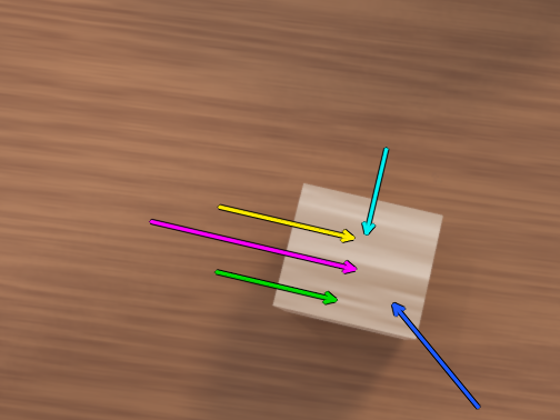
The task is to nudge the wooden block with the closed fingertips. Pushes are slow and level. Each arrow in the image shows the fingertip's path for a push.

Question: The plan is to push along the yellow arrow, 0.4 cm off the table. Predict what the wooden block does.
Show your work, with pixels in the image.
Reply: The push goes from [219, 207] to [352, 237].
In the image, it goes mostly right.
The center of mass is at [358, 267]. Projected to the push's height, it's at [357, 271].
The push's line passes above the center of mass.
Pushing right, above the center of mass, turns it clockwise.
Answer: It slides, and turns clockwise by about 35° (seen from above).
